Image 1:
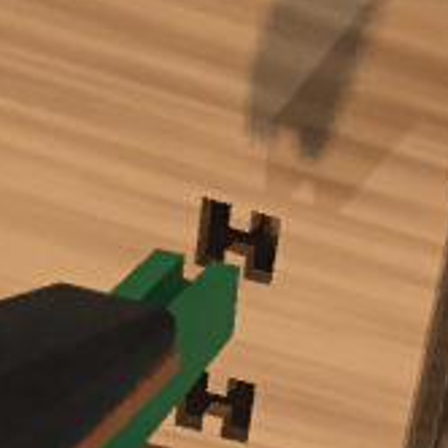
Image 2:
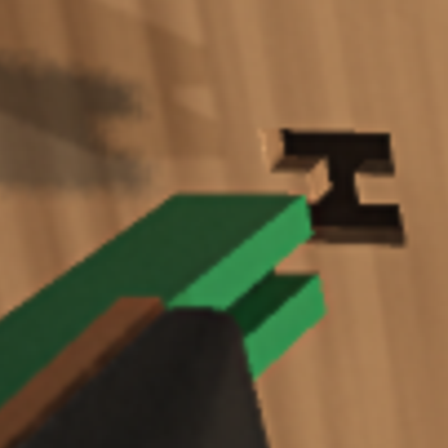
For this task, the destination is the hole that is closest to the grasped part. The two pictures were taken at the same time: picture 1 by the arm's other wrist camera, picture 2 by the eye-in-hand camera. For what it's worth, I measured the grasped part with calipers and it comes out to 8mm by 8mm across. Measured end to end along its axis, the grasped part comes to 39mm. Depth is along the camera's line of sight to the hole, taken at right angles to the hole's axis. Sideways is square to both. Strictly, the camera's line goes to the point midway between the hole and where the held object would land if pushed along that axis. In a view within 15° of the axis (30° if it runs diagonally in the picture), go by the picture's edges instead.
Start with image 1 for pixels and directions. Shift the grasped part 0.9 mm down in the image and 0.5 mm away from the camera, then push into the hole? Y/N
No. That move goes the wrong way. Swing the grasped part's rear end 3 degrees up in the image and 3 degrees away from the camera, pivoting on its tip. Twist it 2 degrees clockwise, as seen from its rear end. Move the grasped part 0.9 mm up in the image and 0.5 mm away from the camera. Then push it straight in.
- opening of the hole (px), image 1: (237, 241)
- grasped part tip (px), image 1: (197, 289)
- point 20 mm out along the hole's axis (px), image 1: (144, 324)
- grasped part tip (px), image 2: (255, 250)
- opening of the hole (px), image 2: (333, 188)
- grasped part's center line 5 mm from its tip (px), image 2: (216, 282)
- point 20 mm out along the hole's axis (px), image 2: (193, 330)
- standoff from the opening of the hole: 11.5 mm
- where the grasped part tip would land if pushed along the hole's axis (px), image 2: (332, 174)
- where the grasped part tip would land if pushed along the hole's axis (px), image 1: (247, 244)
